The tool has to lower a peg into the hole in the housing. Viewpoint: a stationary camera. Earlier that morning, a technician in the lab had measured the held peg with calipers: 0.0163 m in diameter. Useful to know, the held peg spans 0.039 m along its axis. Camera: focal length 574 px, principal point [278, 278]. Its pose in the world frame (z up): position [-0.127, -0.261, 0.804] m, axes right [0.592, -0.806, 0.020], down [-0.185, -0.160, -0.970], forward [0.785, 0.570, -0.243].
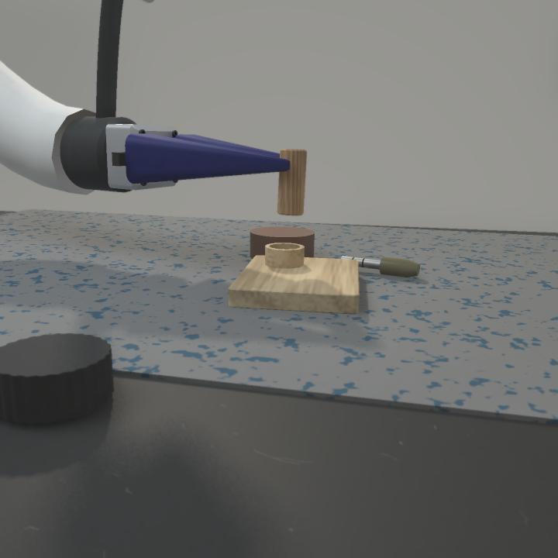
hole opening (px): [284, 246]
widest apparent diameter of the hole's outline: 31 px
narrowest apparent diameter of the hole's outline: 6 px
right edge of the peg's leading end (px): [301, 215]
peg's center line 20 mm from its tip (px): [291, 181]
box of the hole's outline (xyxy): [269, 243, 300, 249]
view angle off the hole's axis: 79 degrees
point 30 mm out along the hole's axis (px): [285, 198]
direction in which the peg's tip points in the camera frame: [-0.05, 0.98, 0.20]
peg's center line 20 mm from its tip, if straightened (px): [291, 181]
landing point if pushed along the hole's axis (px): [289, 247]
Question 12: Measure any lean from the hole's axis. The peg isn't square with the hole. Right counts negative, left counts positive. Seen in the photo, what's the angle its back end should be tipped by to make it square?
2°
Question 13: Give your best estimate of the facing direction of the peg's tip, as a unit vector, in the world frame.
[-0.05, 0.00, -1.00]
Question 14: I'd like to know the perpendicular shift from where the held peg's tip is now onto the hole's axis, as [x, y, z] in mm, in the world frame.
[0.5, 4.0, 0.0]
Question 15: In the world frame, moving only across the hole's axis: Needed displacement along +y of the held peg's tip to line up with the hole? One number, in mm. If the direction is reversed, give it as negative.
4.0
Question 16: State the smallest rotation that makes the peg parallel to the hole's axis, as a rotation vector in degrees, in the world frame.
[0, -3, 0]
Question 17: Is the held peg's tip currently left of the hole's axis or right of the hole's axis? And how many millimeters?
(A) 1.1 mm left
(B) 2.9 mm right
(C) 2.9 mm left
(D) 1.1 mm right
B
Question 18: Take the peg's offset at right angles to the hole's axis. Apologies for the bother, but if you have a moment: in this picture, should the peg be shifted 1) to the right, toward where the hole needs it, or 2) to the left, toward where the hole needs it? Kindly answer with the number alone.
2
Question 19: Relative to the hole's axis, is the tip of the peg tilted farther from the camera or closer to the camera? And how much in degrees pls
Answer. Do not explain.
2 degrees closer
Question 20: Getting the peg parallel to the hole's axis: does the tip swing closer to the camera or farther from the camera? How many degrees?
2 degrees farther
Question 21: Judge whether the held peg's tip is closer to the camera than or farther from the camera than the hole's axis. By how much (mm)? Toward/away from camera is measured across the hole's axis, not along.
Hard to tell from this view: probably between 11.0 mm closer and 4.0 mm farther. I'd look again from closer, or from another side.
